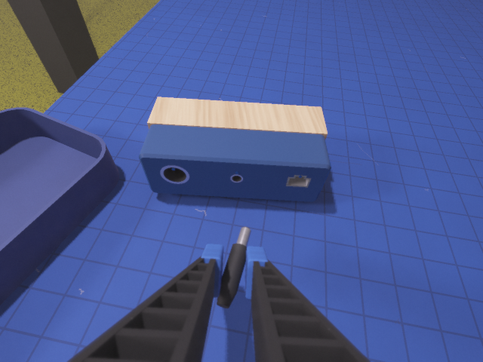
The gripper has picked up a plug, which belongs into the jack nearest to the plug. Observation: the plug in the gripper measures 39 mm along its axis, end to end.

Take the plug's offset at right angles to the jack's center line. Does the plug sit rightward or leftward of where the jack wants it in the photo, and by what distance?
Rightward, 7.1 mm

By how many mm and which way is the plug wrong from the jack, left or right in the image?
7.1 mm right

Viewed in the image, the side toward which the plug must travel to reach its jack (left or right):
Left

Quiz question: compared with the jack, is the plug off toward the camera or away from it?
Toward it

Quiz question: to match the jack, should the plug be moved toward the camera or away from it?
Away from it

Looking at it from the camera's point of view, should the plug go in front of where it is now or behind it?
behind

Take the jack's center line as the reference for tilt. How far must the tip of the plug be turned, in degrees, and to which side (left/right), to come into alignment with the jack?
14 degrees, left
